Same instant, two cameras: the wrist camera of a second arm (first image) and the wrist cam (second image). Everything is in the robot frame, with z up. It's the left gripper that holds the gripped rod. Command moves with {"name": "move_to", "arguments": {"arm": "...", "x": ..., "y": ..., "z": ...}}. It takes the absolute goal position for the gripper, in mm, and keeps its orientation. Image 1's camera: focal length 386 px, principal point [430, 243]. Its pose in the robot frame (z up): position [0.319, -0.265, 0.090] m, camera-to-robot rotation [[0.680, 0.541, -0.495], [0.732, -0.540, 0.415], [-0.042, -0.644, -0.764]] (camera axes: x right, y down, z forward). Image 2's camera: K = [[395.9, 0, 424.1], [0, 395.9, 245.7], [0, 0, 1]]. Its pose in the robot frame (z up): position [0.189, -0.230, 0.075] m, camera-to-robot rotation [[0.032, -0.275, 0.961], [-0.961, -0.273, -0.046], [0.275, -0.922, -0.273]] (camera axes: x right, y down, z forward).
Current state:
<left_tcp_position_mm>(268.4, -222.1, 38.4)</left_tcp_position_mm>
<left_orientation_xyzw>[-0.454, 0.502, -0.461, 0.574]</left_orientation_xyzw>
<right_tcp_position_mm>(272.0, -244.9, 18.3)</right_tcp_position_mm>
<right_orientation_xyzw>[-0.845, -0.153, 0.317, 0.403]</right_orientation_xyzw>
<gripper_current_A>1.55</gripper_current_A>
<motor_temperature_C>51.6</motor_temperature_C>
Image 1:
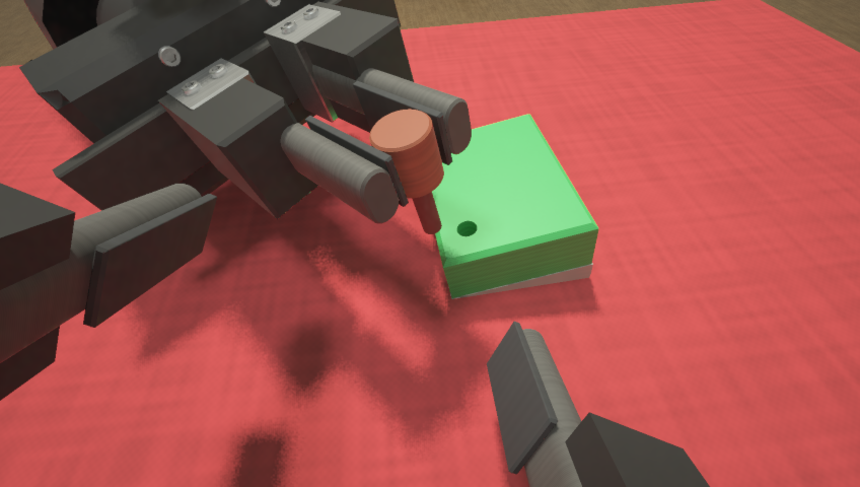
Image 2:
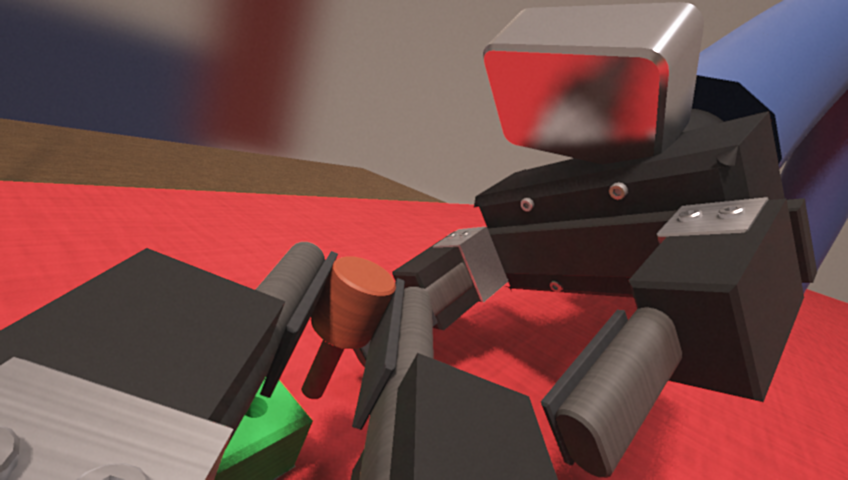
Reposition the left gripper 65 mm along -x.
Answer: {"name": "move_to", "arguments": {"arm": "left", "x": 203.4, "y": -222.1, "z": 38.4}}

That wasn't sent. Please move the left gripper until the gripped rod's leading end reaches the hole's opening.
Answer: {"name": "move_to", "arguments": {"arm": "left", "x": 269.6, "y": -209.5, "z": 28.8}}
